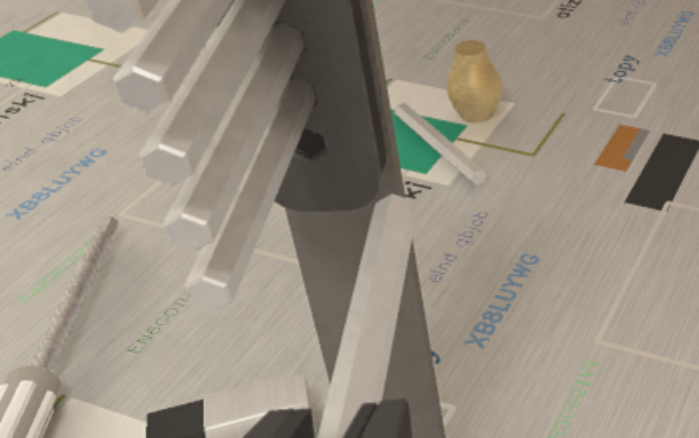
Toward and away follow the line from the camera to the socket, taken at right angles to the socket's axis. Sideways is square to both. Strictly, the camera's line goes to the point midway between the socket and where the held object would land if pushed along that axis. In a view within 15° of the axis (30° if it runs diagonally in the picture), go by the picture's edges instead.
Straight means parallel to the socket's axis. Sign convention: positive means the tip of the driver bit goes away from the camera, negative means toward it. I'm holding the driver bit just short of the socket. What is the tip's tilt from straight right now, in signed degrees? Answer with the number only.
3
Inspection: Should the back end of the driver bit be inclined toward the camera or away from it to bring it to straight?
The back end should be inclined 3° away from the camera.
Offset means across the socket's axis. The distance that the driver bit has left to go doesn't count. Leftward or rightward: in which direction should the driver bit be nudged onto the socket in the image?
Leftward
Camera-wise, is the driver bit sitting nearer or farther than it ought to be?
nearer
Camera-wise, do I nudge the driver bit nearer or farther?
farther
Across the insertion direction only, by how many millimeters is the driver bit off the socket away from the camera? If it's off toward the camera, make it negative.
-18.5 mm
